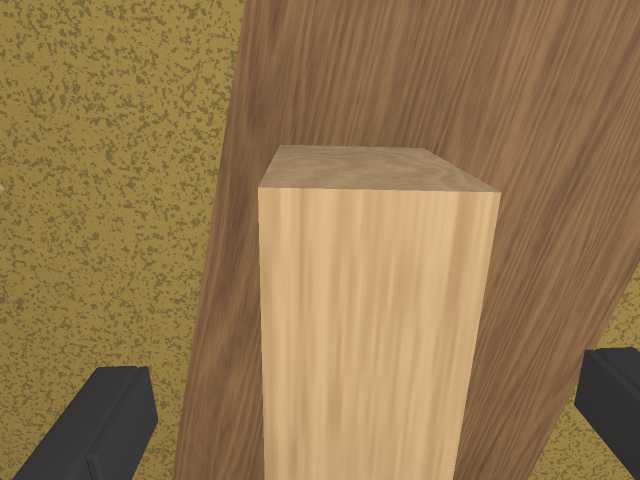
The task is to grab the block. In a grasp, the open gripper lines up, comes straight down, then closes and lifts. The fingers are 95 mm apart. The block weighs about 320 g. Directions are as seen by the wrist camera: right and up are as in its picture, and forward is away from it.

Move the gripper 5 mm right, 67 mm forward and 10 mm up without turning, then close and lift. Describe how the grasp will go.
It's held firmly, and lifts cleanly.

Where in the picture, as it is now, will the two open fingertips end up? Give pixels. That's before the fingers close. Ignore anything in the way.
(236, 304) and (486, 295)

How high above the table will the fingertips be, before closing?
48 mm

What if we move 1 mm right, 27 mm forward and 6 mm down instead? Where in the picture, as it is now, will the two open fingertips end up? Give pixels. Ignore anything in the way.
(191, 382) and (524, 369)

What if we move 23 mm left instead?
(52, 393) and (476, 377)
